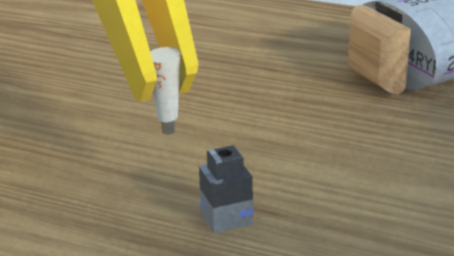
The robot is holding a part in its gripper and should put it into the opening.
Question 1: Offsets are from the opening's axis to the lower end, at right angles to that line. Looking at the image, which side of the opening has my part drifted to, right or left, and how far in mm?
Left, 17 mm
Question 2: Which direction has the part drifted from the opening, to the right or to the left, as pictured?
It has drifted to the left.
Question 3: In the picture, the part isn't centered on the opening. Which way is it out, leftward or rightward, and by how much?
Leftward, 17 mm
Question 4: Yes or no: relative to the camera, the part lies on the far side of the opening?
Yes
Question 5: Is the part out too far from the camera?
Yes
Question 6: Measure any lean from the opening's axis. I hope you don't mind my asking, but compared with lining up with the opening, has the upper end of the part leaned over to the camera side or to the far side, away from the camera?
Camera side
